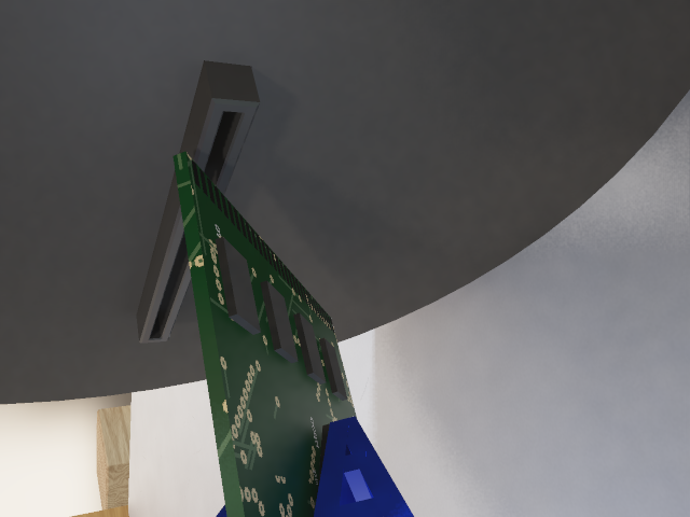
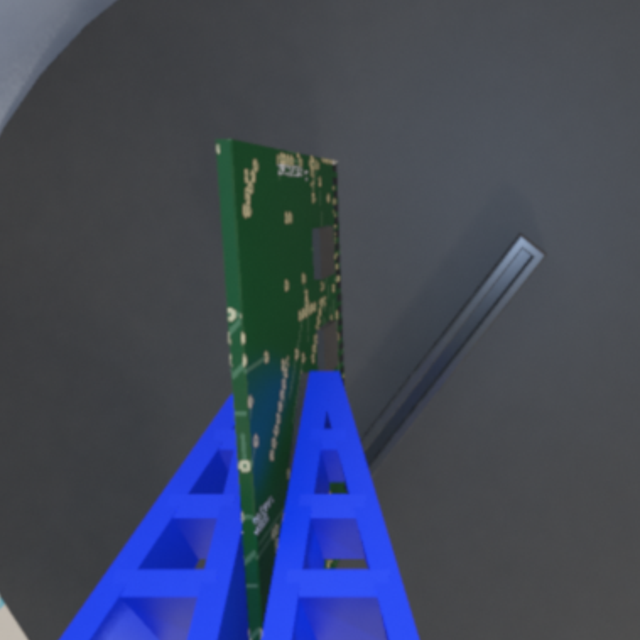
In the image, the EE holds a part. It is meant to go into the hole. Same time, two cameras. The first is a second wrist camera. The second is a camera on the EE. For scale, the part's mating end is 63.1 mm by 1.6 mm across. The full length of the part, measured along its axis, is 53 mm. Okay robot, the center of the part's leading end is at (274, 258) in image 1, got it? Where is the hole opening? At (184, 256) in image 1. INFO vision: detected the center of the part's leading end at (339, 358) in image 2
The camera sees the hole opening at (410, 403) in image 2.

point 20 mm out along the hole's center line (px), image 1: (203, 380)
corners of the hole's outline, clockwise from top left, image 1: (223, 116), (241, 118), (161, 337), (150, 338)
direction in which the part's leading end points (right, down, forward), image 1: [-0.24, -0.86, 0.45]
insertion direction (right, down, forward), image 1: [-0.25, -0.86, 0.44]
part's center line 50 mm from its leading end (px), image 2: (251, 447)
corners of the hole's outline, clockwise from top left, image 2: (520, 251), (530, 260), (310, 541), (300, 534)
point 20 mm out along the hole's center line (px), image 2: (395, 435)
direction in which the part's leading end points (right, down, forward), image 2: [0.05, -0.23, 0.97]
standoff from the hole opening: 1 mm
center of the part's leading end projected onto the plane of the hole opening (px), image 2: (340, 356)
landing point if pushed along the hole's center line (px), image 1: (272, 251)
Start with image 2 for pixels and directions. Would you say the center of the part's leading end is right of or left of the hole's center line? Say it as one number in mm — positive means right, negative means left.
-12
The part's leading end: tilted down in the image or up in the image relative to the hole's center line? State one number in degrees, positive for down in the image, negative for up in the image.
-1
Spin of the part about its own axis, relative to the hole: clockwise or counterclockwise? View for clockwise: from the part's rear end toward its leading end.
counterclockwise
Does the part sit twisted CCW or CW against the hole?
It sits twisted 38° CCW.
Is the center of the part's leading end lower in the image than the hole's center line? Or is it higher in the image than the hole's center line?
higher
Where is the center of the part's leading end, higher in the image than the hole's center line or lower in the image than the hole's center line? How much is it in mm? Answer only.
higher, 8 mm
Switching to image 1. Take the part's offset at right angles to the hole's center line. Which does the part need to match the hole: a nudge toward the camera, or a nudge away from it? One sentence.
It needs a nudge toward the camera.
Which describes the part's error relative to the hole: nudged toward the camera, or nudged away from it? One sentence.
It's nudged away from the camera.
